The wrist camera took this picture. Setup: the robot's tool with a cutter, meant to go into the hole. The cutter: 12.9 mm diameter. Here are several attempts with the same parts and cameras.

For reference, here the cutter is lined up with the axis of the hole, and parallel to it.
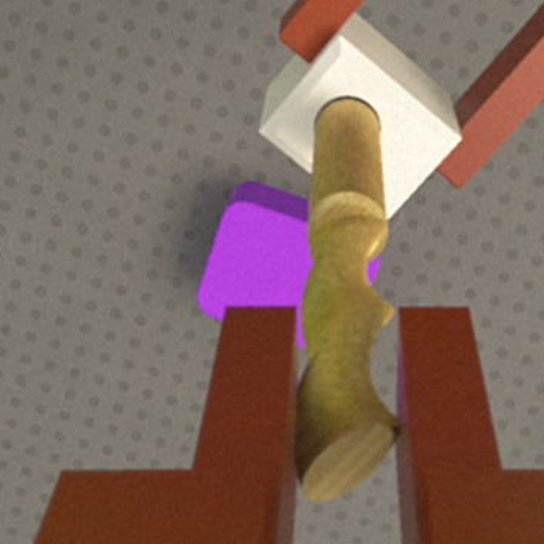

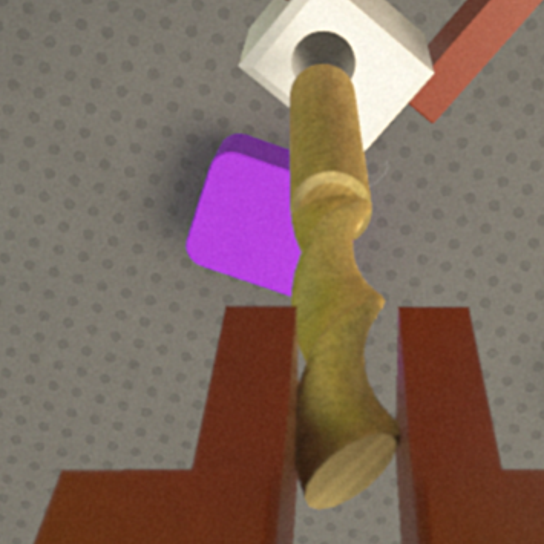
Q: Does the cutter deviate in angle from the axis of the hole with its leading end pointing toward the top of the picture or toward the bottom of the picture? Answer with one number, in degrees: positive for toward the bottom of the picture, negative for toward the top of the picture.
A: -3
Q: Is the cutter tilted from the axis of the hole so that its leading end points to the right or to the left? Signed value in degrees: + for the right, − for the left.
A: -2
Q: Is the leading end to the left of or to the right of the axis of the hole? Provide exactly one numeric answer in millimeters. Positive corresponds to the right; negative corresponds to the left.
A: 0.0
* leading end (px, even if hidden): x=322, y=94
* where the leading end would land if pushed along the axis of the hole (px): x=324, y=71

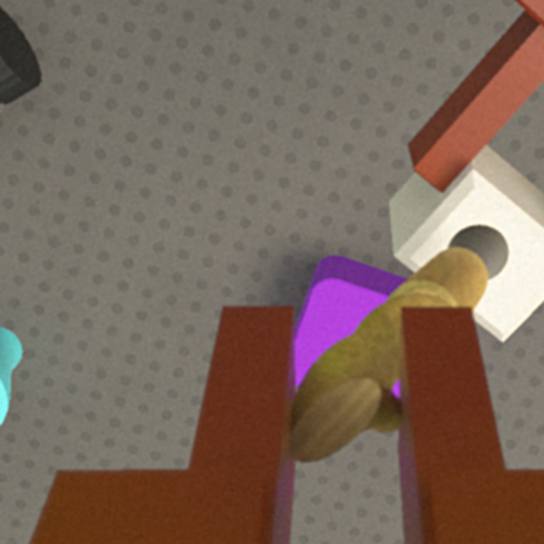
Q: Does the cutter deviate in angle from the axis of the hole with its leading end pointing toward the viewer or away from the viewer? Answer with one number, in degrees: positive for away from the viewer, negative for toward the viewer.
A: 18
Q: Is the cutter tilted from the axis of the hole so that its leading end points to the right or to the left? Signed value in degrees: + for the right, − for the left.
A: 7
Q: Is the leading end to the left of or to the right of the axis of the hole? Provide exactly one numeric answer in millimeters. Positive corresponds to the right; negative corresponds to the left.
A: -5.3
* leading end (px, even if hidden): x=457, y=278
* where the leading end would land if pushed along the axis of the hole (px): x=452, y=253

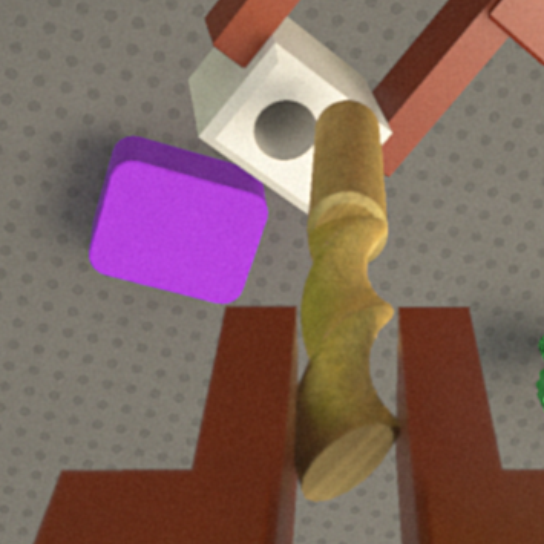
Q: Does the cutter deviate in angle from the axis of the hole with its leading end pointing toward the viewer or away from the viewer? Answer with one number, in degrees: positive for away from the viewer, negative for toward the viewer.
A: 8
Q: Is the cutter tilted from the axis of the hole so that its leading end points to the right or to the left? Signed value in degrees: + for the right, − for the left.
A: 7
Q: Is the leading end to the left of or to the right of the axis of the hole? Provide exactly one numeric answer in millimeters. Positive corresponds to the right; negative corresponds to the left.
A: 11.8
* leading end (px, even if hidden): x=347, y=129
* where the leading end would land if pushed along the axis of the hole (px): x=337, y=105

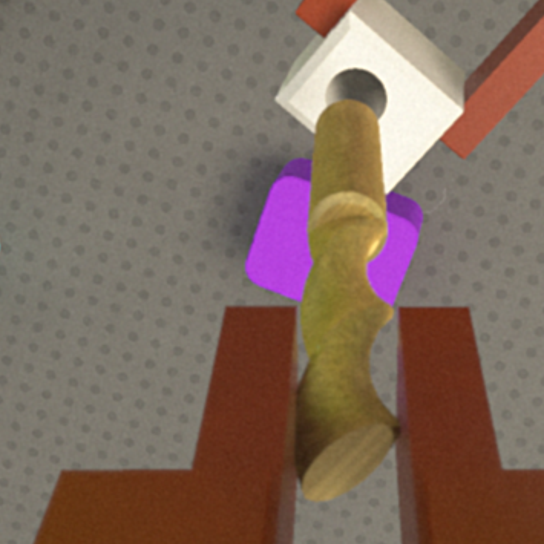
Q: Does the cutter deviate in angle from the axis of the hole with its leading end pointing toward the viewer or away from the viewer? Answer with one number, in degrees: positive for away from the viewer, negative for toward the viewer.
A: 1
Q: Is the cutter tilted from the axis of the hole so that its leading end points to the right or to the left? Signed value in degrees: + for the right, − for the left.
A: -5
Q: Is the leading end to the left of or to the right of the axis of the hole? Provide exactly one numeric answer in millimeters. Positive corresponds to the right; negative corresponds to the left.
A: 0.1
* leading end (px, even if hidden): x=347, y=129
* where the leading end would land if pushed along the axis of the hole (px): x=356, y=99

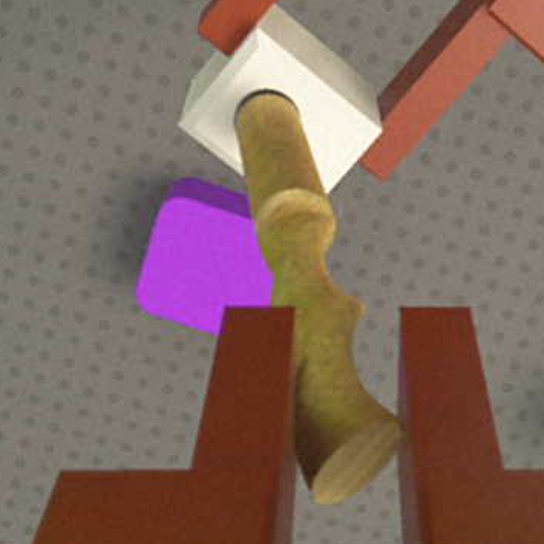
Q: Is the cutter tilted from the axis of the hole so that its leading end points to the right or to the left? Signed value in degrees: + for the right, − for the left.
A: -6
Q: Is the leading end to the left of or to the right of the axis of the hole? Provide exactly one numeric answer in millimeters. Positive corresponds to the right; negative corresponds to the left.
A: 0.2
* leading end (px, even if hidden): x=268, y=124
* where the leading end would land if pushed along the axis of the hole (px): x=268, y=121
